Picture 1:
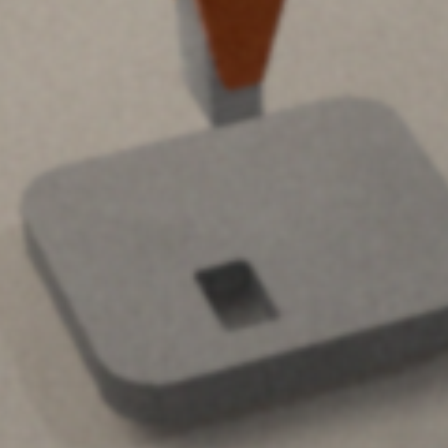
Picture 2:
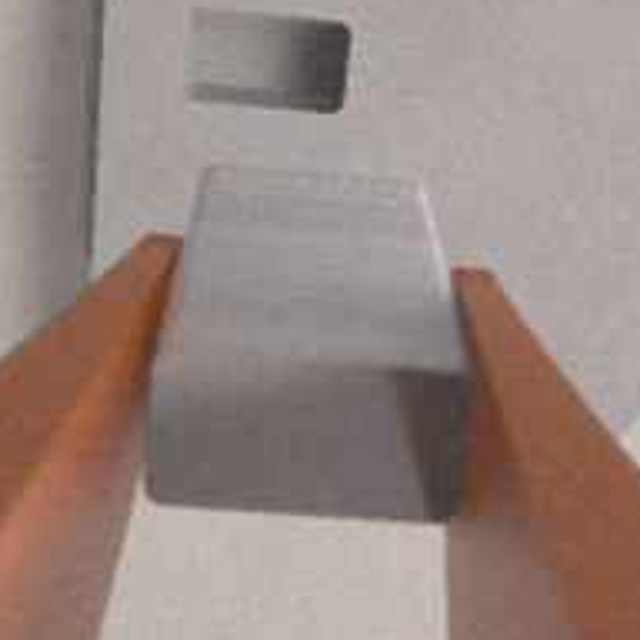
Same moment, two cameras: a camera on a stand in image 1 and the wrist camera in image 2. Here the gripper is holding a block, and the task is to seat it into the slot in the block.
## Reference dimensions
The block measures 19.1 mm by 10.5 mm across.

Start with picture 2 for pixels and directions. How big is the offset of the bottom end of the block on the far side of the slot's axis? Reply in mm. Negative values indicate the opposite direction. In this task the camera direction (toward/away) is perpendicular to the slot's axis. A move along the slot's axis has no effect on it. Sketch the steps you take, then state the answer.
Picture 2: leading end at [308, 229], slot at [264, 61]
Picture 1: leading end at [222, 96], slot at [236, 294]
Let g be the gap along the axis, d the offset away from picture 2's camera, and s the offset to the right in picture 2
s ≈ 7.3 mm
In picture 2 it looks 12.7 mm out along the axis: 0.29 g + 0.95 d - 0.09 s = 12.7
In picture 1 it looks 37.7 mm out along the axis: 0.77 g + 0.15 d + 0.62 s = 37.7
Solving: g = 42.9 mm, d = 1.0 mm
So: +1.0
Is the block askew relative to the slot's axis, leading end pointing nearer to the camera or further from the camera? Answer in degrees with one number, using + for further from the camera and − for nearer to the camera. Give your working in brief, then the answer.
Leading end at [308, 229]
20 mm back along its center line: [308, 352]
If it were straight, that would be at [296, 355]
The difference has a component of 4.4 px nearer to the camera
At about 13.25 px/mm, that's 4.4 / 13.25 = 0.3 mm
Its back end leans asin(0.3 / 20) = 1° that way, so its leading end points further from the camera
So: +1
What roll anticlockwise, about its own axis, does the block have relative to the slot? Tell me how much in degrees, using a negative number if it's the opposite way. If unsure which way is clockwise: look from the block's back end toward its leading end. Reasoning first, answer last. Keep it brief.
Across its leading end, its midline runs from [195, 220] to [419, 239]
Matched to the slot, that would run from [195, 220] to [419, 239]
So it's rolled about 0°
So: 0
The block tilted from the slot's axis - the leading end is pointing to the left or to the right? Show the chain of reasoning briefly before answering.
Leading end at [308, 229]
20 mm back along its center line: [308, 352]
If it were straight, that would be at [296, 355]
The difference has a component of 11.2 px to the right
At about 14.72 px/mm, that's 11.2 / 14.72 = 0.8 mm
Its back end leans asin(0.8 / 20) = 2° that way, so its leading end points to the left
So: left
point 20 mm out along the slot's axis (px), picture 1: [232, 214]
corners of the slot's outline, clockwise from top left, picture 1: [190, 272], [246, 257], [282, 318], [226, 333]
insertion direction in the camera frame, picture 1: [-0.01, 0.83, 0.55]
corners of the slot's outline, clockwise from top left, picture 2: [184, 5], [353, 23], [343, 115], [178, 99]
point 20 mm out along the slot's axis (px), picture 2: [249, 116]
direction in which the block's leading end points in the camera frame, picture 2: [-0.03, -0.25, 0.97]
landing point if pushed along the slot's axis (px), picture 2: [323, 78]
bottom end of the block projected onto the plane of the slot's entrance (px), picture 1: [230, 271]
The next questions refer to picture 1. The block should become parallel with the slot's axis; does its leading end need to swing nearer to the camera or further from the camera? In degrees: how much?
further, 2 deg
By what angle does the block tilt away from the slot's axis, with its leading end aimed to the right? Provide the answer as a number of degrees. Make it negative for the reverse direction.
+1
